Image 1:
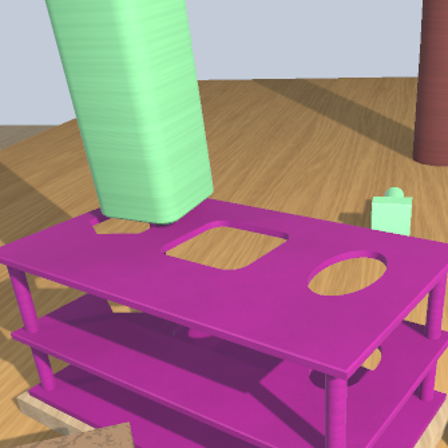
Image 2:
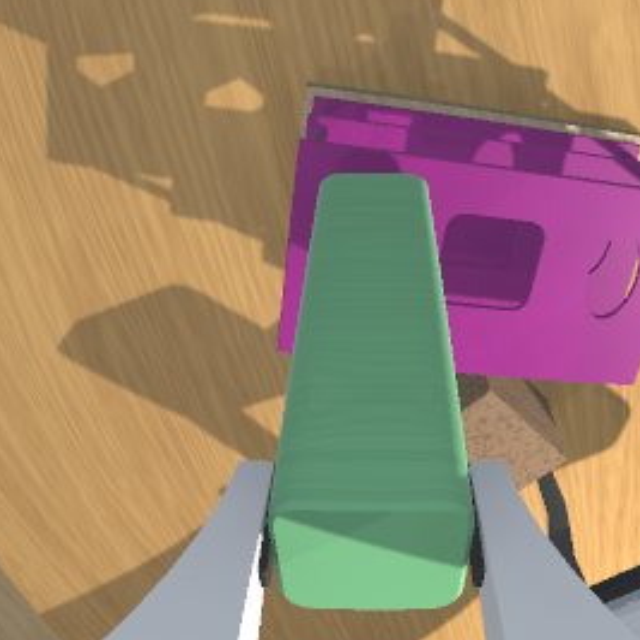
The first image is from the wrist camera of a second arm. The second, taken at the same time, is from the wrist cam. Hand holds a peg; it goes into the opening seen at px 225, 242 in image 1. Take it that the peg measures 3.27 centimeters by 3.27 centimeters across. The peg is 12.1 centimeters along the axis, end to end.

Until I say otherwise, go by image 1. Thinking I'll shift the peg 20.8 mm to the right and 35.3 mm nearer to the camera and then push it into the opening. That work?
Not yet. Tilt the peg's tail end 3° to the right and 4° further from the camera, pivoting on its tip. Roll it 8° clockwise, as seen from its tail end. Then make that move, and guide it straight in.
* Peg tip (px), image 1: (159, 203)
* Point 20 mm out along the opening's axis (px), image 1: (220, 181)
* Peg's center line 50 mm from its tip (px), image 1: (128, 56)
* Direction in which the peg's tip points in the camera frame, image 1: [0.09, 0.82, 0.56]
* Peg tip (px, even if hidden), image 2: (373, 220)
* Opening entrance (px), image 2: (489, 264)
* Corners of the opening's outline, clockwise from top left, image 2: (448, 211), (548, 224), (525, 312), (430, 302)
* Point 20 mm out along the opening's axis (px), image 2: (499, 294)
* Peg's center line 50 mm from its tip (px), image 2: (372, 318)
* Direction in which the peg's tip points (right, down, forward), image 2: [0.01, -0.42, 0.91]
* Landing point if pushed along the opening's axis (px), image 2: (373, 216)
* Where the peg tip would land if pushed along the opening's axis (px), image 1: (160, 212)
